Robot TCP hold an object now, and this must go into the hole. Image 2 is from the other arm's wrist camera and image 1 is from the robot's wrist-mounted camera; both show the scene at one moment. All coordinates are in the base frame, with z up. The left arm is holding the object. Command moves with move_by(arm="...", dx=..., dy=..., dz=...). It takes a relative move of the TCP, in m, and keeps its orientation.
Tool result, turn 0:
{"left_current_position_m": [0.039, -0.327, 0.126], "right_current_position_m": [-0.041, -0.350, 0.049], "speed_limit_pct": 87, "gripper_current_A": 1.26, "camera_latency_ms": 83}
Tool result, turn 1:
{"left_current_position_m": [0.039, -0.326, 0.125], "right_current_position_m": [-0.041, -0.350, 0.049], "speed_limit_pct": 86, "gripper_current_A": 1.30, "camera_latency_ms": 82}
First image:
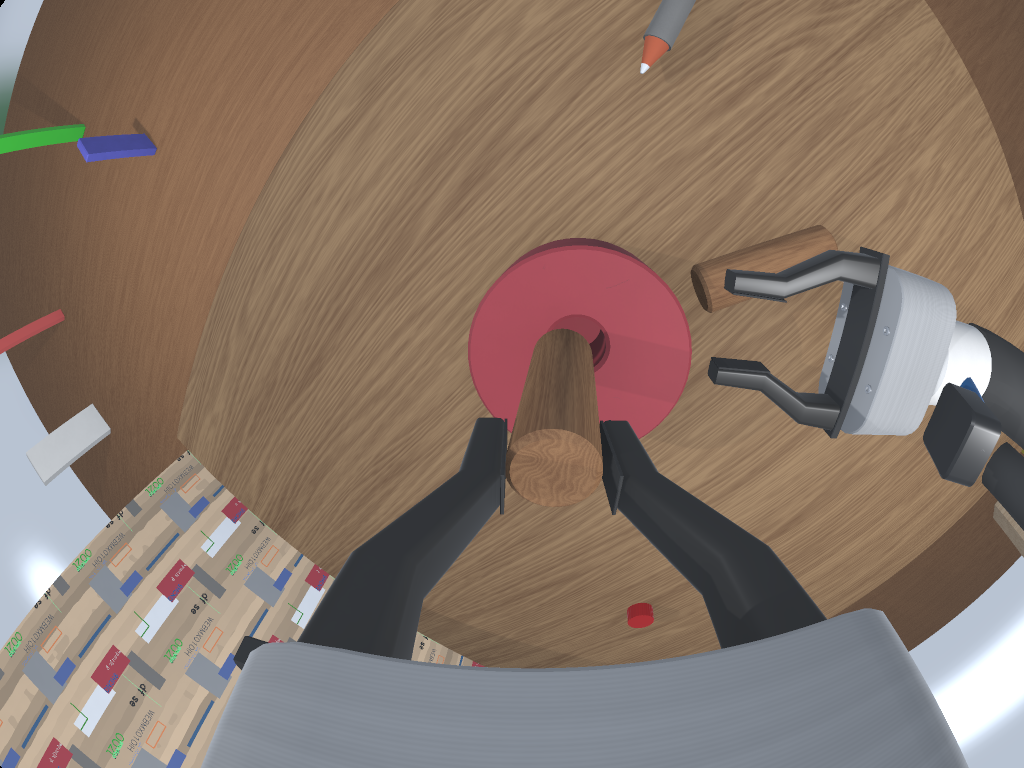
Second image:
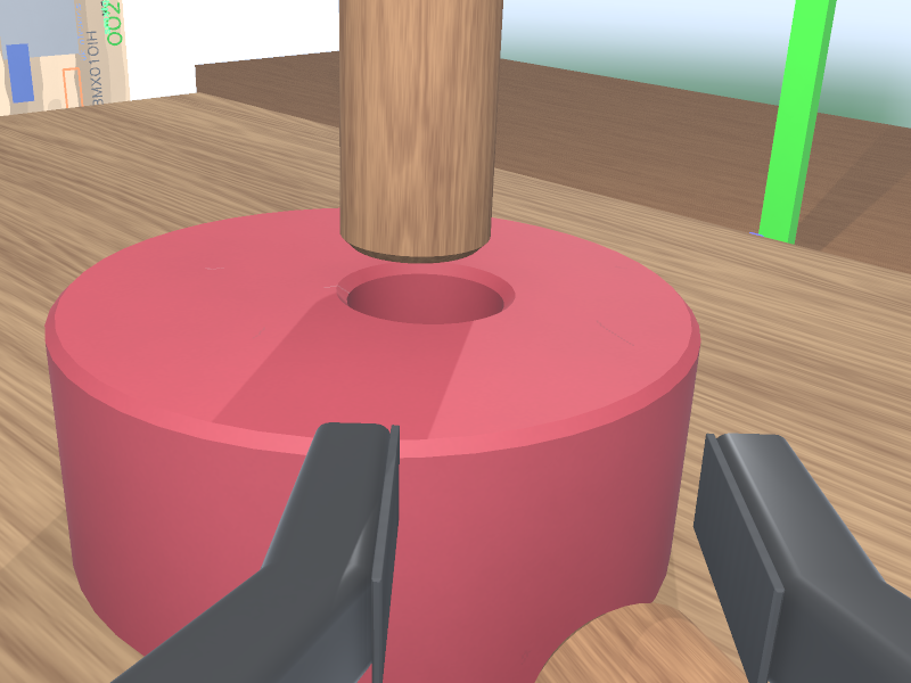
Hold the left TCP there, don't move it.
move_by(arm="left", dx=0.000, dy=0.000, dz=0.000)
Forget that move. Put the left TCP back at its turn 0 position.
move_by(arm="left", dx=0.000, dy=-0.001, dz=0.001)
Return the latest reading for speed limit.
86%
